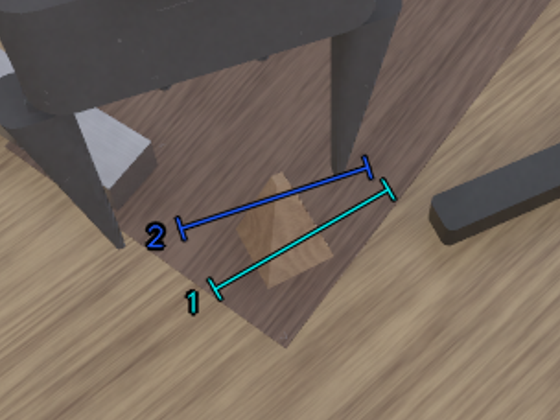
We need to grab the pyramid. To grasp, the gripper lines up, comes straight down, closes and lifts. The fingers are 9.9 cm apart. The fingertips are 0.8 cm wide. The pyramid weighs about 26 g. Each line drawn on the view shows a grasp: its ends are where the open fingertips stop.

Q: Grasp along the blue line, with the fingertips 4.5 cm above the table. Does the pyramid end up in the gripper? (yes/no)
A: yes
